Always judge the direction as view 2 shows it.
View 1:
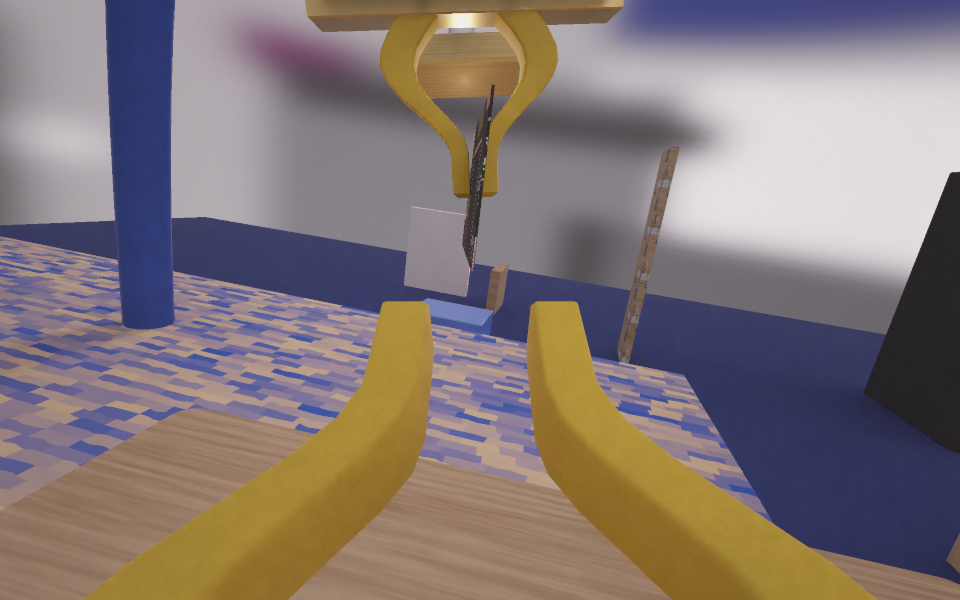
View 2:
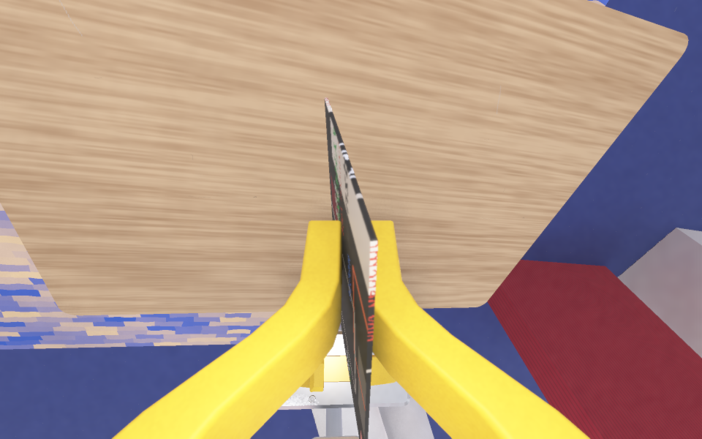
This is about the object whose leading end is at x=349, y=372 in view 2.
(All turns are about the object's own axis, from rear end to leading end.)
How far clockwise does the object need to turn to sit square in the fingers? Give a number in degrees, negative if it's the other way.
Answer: 10
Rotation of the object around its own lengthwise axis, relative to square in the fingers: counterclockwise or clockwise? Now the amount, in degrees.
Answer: 10 degrees counterclockwise
